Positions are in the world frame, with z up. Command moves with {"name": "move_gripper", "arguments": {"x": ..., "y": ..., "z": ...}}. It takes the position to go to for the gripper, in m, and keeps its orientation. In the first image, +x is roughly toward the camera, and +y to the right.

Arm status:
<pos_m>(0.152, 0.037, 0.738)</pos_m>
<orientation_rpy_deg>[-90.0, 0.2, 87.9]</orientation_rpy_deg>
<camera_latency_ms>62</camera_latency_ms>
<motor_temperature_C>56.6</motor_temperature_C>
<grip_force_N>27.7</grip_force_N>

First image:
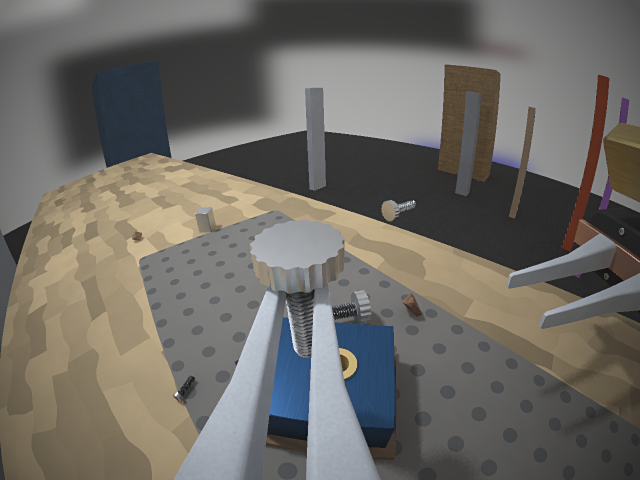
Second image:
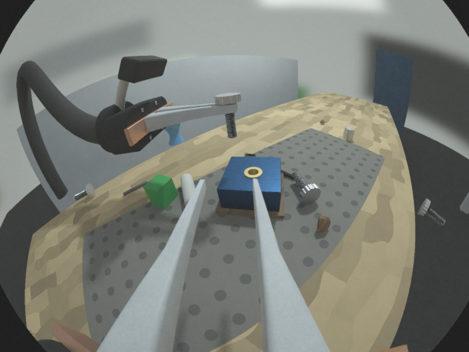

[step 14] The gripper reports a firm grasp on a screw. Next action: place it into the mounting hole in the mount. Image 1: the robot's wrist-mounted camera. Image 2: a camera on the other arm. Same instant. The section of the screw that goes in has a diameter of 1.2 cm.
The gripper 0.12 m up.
{"name": "move_gripper", "arguments": {"x": 0.152, "y": 0.037, "z": 0.858}}

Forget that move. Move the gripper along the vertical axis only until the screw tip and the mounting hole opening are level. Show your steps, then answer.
Now at (0.152, 0.037, 0.738)
Move by (0.000, 0.000, -0.043)
x: 0.152 + 0.000 = 0.152
y: 0.037 + 0.000 = 0.037
z: 0.738 - 0.043 = 0.695
So: {"name": "move_gripper", "arguments": {"x": 0.152, "y": 0.037, "z": 0.695}}
